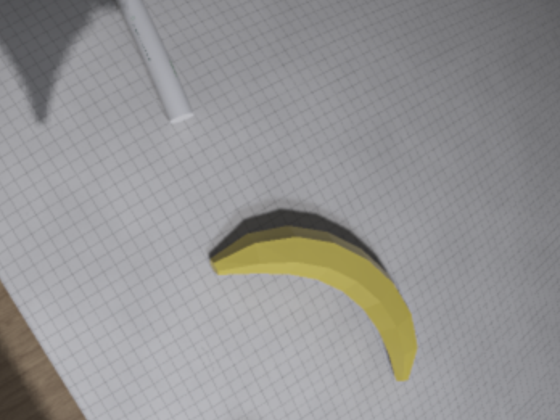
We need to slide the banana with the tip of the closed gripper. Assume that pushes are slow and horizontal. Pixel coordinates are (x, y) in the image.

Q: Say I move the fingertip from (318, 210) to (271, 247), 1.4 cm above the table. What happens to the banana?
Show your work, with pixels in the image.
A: In the image, it goes mostly left.
The center of mass is at (344, 284).
The push's line passes above the center of mass.
Pushing left, above the center of mass, turns it counterclockwise.
Answer: It slides, and turns counterclockwise by about 15° (seen from above).
